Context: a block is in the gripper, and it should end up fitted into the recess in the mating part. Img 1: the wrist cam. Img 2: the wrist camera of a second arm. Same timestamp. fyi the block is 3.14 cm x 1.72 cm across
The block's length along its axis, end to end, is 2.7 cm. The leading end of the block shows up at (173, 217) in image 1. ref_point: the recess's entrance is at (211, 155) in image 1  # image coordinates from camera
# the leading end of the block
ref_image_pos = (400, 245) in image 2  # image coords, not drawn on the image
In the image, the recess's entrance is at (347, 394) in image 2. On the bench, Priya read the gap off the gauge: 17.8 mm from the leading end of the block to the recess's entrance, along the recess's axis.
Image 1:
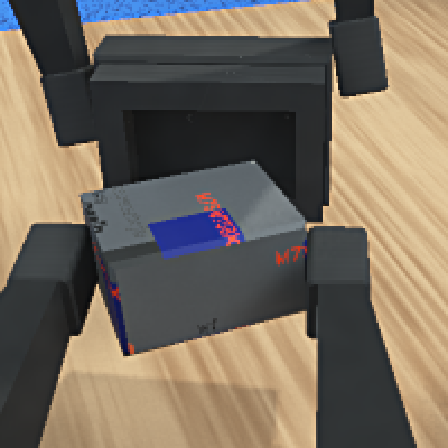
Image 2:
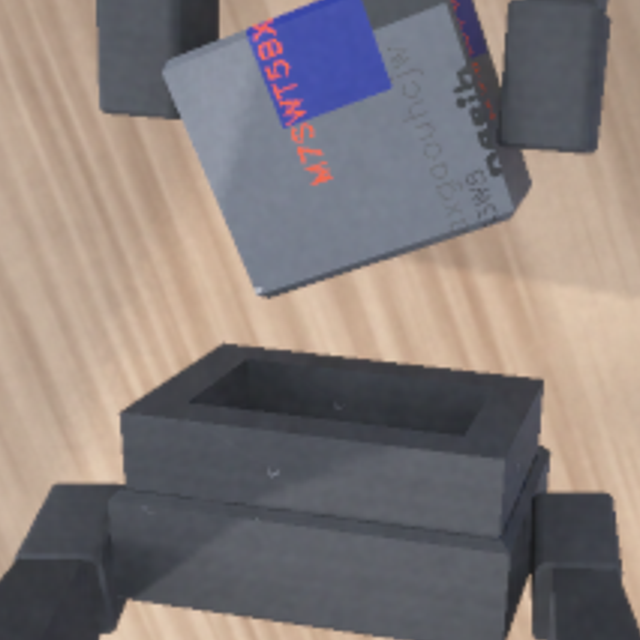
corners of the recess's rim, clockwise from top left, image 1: (122, 109), (295, 111), (295, 198), (132, 196)
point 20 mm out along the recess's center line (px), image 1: (199, 203)
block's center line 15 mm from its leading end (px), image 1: (196, 255)
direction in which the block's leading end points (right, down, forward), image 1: [-0.38, -0.47, 0.80]
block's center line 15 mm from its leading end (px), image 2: (353, 118)
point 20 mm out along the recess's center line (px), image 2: (348, 228)
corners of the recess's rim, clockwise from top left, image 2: (187, 402), (247, 358), (494, 387), (464, 436)
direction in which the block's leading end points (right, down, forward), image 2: [0.33, 0.87, 0.36]
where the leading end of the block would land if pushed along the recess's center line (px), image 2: (396, 389)
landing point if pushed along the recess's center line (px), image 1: (186, 174)
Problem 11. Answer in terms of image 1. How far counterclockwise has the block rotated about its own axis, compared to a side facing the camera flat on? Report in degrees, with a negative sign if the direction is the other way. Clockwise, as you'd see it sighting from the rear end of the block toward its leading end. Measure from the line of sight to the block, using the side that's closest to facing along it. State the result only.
-20
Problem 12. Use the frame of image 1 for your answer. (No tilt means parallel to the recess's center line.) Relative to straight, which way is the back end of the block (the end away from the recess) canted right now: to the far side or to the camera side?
Camera side
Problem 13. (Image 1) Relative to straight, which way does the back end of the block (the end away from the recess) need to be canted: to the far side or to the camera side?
Far side
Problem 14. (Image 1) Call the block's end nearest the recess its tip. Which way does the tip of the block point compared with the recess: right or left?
Left
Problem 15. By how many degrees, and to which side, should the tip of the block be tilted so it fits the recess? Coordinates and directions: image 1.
21° to the right
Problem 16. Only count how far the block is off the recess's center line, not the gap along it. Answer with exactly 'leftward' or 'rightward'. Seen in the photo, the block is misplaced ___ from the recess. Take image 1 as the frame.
leftward
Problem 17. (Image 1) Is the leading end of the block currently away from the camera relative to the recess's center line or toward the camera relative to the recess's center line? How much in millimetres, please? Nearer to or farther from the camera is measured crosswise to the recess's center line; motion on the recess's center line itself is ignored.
5 mm away
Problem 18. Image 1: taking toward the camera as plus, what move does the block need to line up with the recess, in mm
+5 mm
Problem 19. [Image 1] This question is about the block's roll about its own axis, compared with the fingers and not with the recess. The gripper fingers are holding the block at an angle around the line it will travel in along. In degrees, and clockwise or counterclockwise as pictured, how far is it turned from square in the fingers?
3 degrees, counterclockwise
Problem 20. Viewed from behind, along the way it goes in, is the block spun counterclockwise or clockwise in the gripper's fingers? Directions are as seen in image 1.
counterclockwise
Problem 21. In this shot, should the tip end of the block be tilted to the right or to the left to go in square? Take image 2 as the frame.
It should be tilted to the left.
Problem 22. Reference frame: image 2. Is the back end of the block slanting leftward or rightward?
It slants leftward.
